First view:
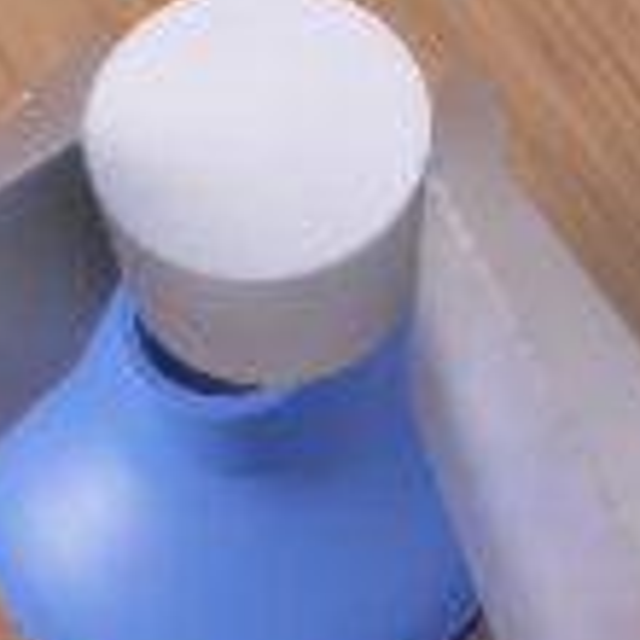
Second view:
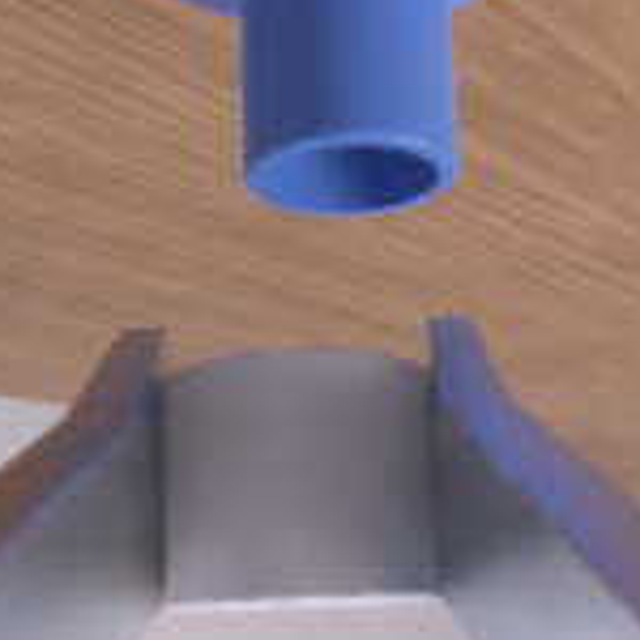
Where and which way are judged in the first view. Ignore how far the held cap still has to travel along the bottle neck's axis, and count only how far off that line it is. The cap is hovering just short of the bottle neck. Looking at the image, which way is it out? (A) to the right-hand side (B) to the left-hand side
A

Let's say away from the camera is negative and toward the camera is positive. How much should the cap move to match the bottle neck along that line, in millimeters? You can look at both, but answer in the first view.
-3.7 mm
